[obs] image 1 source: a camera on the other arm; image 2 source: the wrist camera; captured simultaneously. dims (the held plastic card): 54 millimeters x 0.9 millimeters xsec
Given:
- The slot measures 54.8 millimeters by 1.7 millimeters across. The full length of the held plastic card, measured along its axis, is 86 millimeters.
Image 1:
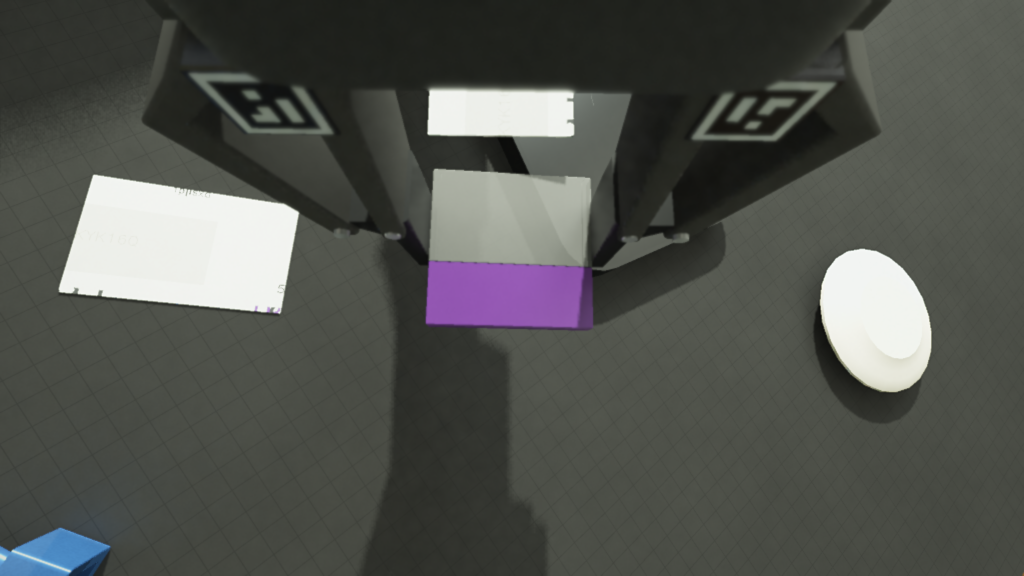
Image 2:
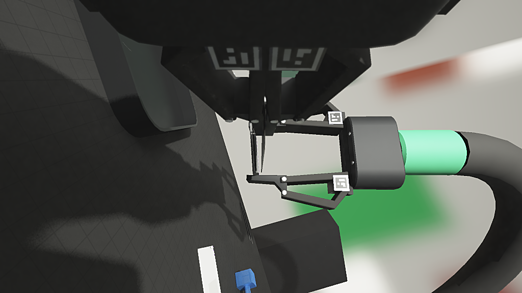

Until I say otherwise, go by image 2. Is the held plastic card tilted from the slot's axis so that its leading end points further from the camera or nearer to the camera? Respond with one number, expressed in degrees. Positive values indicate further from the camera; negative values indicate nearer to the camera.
1
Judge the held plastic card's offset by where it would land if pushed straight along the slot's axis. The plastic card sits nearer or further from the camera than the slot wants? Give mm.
Nearer, 5.7 mm.
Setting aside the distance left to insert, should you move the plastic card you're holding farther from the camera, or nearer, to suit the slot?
Farther
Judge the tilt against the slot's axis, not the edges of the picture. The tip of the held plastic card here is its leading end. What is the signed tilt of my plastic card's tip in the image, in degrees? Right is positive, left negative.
-2°
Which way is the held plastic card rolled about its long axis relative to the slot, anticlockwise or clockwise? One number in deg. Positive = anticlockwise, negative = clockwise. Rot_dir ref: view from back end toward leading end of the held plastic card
-5
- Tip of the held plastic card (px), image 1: (500, 136)
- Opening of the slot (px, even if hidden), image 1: (512, 176)
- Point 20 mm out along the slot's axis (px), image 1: (513, 129)
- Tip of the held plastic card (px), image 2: (261, 147)
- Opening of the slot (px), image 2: (253, 147)
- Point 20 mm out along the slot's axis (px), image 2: (253, 141)
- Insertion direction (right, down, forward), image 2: [0.01, 0.31, 0.95]
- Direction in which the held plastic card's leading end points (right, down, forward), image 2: [-0.02, 0.31, 0.95]
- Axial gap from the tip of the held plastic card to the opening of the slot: 11.9 mm
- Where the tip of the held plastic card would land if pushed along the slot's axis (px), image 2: (262, 151)
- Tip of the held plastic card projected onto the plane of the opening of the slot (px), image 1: (500, 165)
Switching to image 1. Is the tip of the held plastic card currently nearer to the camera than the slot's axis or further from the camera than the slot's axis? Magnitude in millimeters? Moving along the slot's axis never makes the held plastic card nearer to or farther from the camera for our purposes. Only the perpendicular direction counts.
Nearer, 9.3 mm
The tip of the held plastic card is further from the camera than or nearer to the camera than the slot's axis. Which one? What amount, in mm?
Nearer, 9.3 mm
